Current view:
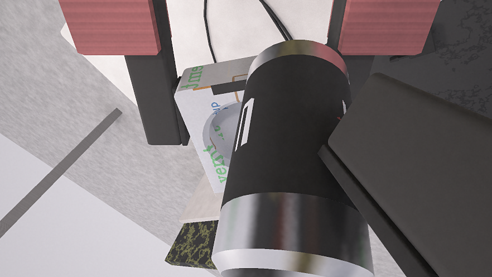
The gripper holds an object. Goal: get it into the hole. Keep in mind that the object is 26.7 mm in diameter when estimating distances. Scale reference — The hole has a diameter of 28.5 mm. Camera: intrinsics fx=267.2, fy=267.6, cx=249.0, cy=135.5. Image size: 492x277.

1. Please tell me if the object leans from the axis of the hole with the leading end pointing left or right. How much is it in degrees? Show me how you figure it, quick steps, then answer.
Leading end at (296, 77)
30 mm back along its center line: (292, 173)
If it were straight, that would be at (320, 151)
The difference has a component of 27.1 px left
At about 5.03 px/mm, that's 27.1 / 5.03 = 5.4 mm
Its back end leans asin(5.4 / 30) = 10° that way, so its leading end points right
Final answer: 10° right

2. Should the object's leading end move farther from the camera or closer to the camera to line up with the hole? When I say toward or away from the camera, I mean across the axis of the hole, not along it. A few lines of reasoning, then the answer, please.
Leading end at (296, 77), hole at (248, 138)
Gap along the axis ≈ 4.7 mm
Pushed straight in, it lands at (294, 70)
Its miss has a component of 61.1 px closer to the camera
Scale that way ≈ 2.6 px/mm
Offset = 61.1 / 2.6 = 23.5 mm
Final answer: farther

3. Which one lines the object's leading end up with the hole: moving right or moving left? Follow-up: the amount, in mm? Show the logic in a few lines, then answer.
Leading end at (296, 77), hole at (248, 138)
Gap along the axis ≈ 4.7 mm
Pushed straight in, it lands at (294, 70)
Its miss has a component of 53.0 px right
Scale that way ≈ 3.12 px/mm
Offset = 53.0 / 3.12 = 17.0 mm
Final answer: 17.0 mm left

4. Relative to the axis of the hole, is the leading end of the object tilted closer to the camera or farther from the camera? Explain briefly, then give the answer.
If it were straight, the object would be seen about 29° from end-on
It's seen about 41° from end-on
Its back end leans 41 - 29 = 12° farther from the camera, so its leading end points closer to the camera
Final answer: closer
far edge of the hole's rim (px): (254, 166)
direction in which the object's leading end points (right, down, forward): [0.13, -0.80, 0.59]
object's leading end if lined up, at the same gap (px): (249, 147)
